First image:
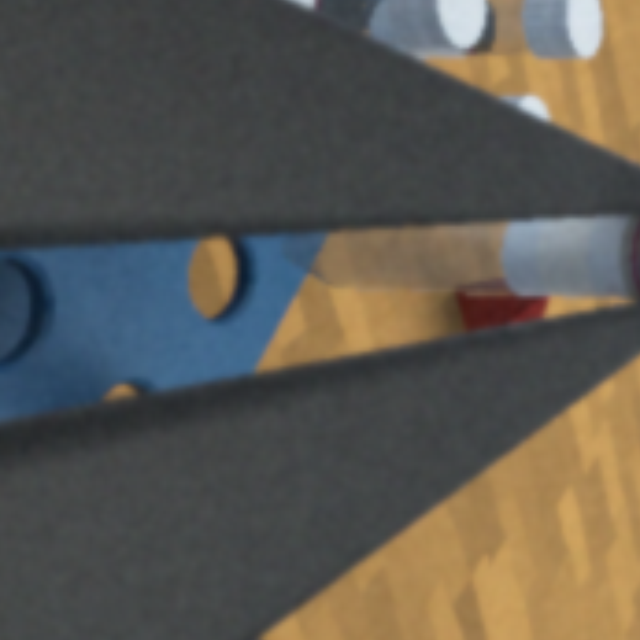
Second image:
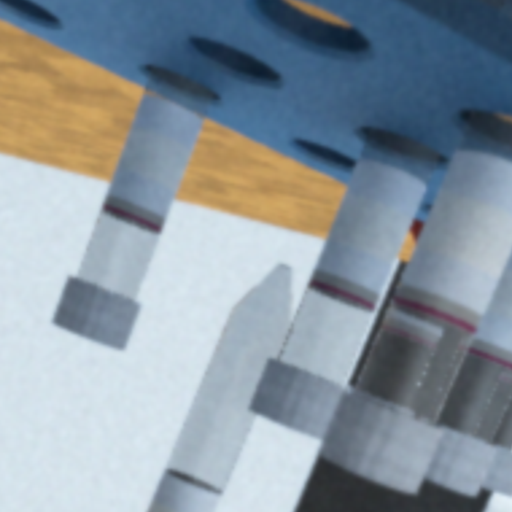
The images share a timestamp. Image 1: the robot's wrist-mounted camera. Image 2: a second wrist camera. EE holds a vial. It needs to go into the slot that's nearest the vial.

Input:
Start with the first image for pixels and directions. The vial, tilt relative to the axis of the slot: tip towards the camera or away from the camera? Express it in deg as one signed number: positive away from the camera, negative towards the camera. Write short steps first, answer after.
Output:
If it were straight, the vial would be seen about 52° from end-on
It's seen about 50° from end-on
Its rear end leans 52 - 50 = 2° towards the camera, so its tip points away from the camera
Answer: +2
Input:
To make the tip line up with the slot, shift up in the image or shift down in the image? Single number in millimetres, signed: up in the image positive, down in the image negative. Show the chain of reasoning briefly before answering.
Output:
Tip at (287, 249), slot at (224, 275)
Gap along the axis ≈ 21.1 mm
Pushed straight in, it lands at (171, 247)
Its miss has a component of 26.5 px up in the image
Scale that way ≈ 6.53 px/mm
Offset = 26.5 / 6.53 = 4.1 mm
Answer: -4.1
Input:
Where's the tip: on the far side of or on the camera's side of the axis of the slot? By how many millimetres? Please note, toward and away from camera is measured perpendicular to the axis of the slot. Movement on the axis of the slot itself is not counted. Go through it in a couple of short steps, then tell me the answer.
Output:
The first image: tip at (287, 249), slot at (224, 275)
The second image: tip at (285, 266), slot at (327, 157)
Let g be the gap along the axis, d the offset away from the first image's camera, and s the offset downward in the first image
s ≈ -4.1 mm
In the first image it looks 8.4 mm out along the axis: 0.76 g + 0.65 d + 0.01 s = 8.4
In the second image it looks 18.4 mm out along the axis: 0.98 g + 0.17 d + 0.06 s = 18.4
Solving: g = 21.0 mm, d = -11.6 mm
Answer: camera's side, 11.6 mm
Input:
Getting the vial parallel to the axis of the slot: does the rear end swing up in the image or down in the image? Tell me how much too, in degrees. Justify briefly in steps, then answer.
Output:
Tip at (287, 249)
50 mm back along its center line: (593, 255)
If it were straight, that would be at (600, 252)
The difference has a component of 2.9 px down in the image
At about 7.68 px/mm, that's 2.9 / 7.68 = 0.4 mm
Its rear end leans asin(0.4 / 50) = 0° that way
Answer: 0°
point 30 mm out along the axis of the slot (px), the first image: (385, 278)
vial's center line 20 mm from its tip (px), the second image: (238, 376)
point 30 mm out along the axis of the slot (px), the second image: (263, 317)
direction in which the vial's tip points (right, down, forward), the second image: [0.39, -0.91, -0.13]
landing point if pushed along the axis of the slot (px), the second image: (334, 143)
